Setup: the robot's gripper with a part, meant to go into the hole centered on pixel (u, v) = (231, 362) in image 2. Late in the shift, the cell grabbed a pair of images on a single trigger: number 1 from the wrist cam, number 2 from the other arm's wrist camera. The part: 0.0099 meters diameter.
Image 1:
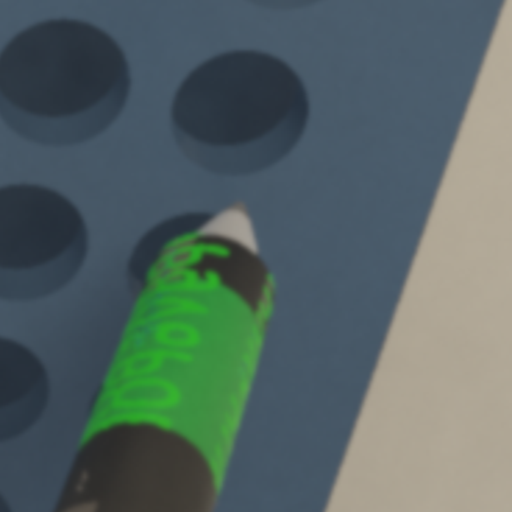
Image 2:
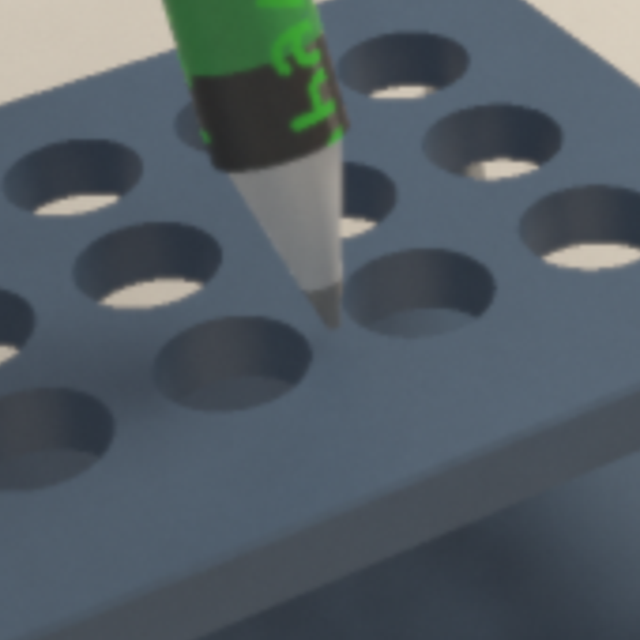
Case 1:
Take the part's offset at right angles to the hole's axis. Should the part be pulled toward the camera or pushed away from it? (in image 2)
pulled
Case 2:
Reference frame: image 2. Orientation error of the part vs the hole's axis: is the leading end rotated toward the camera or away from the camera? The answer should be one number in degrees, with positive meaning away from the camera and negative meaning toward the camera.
-14
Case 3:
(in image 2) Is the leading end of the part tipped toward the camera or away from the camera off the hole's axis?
toward
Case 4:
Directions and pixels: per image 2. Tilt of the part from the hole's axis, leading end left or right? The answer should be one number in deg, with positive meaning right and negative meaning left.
9
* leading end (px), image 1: (239, 207)
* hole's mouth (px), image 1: (193, 271)
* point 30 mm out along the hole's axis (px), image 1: (243, 478)
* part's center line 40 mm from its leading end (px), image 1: (144, 481)
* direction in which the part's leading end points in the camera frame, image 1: [0.29, -0.50, 0.82]
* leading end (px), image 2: (334, 326)
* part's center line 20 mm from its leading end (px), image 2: (255, 60)
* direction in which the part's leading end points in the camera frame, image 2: [0.26, 0.94, 0.23]
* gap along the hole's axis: 1.2 mm
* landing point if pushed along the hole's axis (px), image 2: (336, 340)
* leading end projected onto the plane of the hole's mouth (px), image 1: (237, 200)
